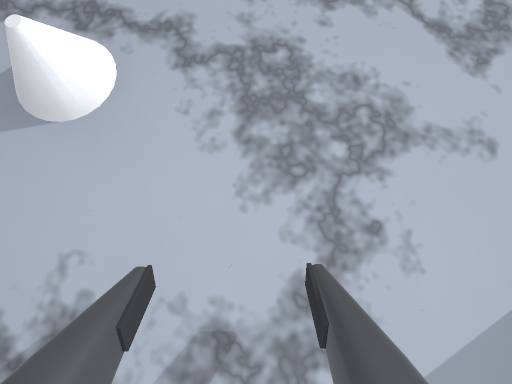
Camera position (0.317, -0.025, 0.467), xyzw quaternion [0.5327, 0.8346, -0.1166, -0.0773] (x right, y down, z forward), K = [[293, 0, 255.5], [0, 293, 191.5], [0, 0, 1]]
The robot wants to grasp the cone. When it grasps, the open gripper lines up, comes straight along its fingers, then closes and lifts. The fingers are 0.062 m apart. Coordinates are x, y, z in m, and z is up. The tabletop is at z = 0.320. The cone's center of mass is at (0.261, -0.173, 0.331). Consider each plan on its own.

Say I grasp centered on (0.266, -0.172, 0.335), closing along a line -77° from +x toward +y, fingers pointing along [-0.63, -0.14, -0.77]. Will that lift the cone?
No.

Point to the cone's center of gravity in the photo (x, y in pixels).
(53, 64)

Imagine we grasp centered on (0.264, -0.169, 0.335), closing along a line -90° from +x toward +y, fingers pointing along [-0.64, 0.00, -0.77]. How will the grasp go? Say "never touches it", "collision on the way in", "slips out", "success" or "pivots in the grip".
slips out
